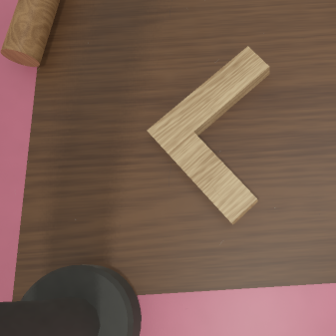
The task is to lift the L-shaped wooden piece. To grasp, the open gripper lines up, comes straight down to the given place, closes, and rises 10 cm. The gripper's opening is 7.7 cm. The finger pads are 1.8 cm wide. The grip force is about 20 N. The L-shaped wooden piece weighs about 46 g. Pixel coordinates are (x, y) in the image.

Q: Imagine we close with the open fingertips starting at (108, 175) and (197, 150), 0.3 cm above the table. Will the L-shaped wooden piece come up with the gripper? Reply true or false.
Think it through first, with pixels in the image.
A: Way in: a finger hits the L-shaped wooden piece at (193, 137).
Answer: false
